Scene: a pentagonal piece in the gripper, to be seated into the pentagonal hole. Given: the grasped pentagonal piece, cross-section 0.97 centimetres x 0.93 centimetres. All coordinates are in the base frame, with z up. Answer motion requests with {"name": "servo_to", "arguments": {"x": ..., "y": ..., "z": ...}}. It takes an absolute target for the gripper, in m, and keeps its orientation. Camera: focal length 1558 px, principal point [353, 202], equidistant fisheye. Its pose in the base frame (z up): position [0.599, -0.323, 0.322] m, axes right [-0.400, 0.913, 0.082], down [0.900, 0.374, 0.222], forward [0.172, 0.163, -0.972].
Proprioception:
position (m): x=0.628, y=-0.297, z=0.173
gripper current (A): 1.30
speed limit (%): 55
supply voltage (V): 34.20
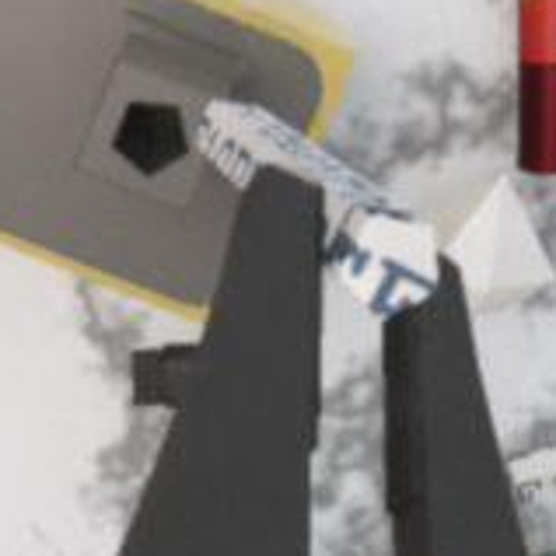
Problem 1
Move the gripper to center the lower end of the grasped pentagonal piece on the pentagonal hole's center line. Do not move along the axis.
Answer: {"name": "servo_to", "arguments": {"x": 0.634, "y": -0.306, "z": 0.173}}
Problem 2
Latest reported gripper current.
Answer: 1.30 A
